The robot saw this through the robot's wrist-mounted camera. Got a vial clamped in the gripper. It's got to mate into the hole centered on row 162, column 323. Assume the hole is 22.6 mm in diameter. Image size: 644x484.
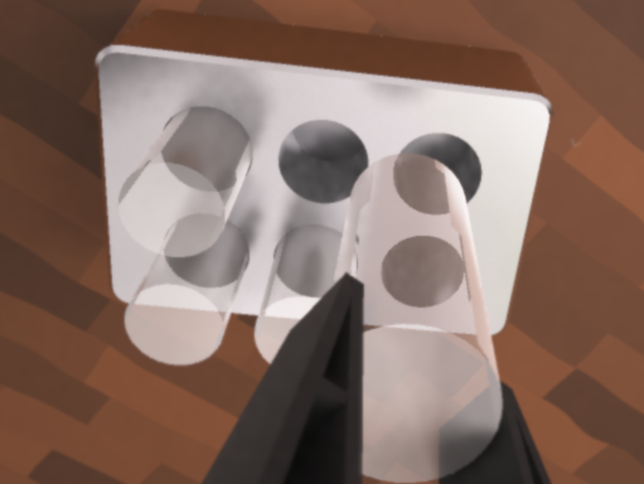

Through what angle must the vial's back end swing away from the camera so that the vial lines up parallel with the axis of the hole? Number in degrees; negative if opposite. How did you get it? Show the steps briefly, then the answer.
If it were straight, the vial would be seen about 26° from end-on
It's seen about 21° from end-on
Its back end leans 26 - 21 = 5° closer to the camera, so its leading end points farther from the camera
Answer: 5

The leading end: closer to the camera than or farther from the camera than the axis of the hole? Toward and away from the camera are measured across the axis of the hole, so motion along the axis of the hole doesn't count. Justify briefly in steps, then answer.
Leading end at (407, 207), hole at (323, 162)
Gap along the axis ≈ 49.0 mm
Pushed straight in, it lands at (403, 120)
Its miss has a component of 50.1 px closer to the camera
Scale that way ≈ 3.8 px/mm
Offset = 50.1 / 3.8 = 13.2 mm
Answer: Closer
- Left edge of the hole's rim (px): (278, 158)
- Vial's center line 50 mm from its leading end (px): (406, 348)
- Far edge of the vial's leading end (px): (401, 254)
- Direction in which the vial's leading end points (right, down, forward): [-0.01, -0.40, 0.92]
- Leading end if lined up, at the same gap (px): (304, 259)
